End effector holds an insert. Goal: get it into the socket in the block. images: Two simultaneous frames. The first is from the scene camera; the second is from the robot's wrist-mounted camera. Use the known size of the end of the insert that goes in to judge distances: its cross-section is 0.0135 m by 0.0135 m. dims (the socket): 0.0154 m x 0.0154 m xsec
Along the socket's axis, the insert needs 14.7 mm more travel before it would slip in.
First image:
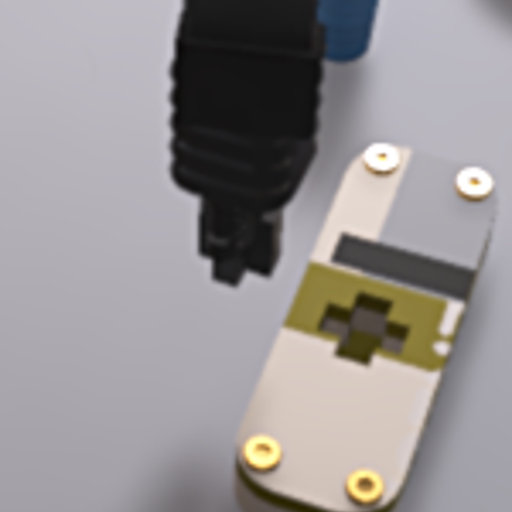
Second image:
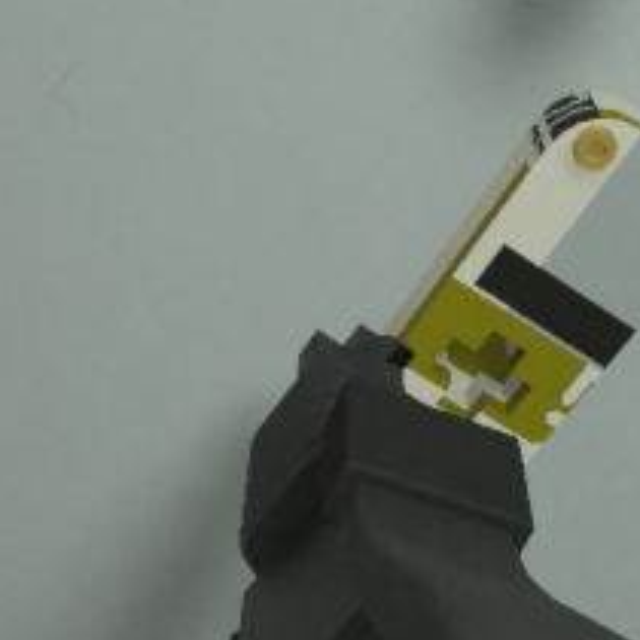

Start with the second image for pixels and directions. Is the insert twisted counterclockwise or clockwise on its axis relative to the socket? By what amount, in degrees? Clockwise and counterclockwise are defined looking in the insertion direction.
3° clockwise
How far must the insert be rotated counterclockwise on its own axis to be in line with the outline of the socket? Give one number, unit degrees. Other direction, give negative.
+3
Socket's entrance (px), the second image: [481, 378]
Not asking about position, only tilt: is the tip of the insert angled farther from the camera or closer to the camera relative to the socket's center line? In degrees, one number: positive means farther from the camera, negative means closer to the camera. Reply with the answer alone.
+2
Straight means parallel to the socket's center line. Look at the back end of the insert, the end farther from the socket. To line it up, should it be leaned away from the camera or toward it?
Away
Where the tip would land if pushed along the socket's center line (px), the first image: [236, 307]
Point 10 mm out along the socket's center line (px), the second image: [485, 408]
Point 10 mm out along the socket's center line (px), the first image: [369, 295]
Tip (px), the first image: [239, 258]
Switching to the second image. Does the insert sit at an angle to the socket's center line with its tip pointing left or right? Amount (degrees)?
0°
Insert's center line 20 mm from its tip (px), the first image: [242, 181]
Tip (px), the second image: [346, 365]
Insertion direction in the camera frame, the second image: [0.00, -0.57, 0.82]
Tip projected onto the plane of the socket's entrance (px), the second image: [346, 323]
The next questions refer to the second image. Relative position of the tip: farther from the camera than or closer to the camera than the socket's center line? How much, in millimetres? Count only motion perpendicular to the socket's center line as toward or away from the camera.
11 mm closer
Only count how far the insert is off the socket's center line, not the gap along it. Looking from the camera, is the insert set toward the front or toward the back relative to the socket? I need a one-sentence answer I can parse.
It is set toward the front.
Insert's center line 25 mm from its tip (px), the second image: [345, 443]
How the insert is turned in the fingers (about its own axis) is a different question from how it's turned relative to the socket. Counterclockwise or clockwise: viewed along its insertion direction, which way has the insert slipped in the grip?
It has slipped clockwise in the grip.
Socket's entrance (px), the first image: [363, 328]
